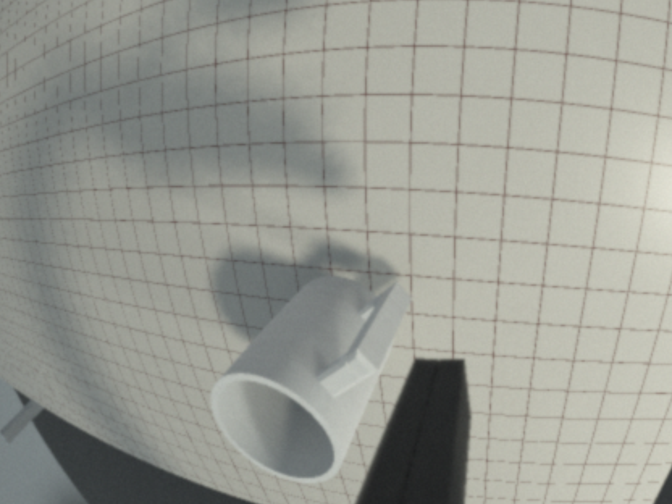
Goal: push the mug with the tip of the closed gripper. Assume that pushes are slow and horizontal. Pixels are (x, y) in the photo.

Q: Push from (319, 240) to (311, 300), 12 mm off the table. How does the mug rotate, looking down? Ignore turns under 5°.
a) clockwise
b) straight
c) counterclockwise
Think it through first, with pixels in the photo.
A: In the photo, it goes mostly down.
The center of mass is at (322, 360). Projected to the push's height, it's at (342, 331).
The push's line passes left of the center of mass.
Pushing down, left of the center of mass, turns it counterclockwise.
Answer: c
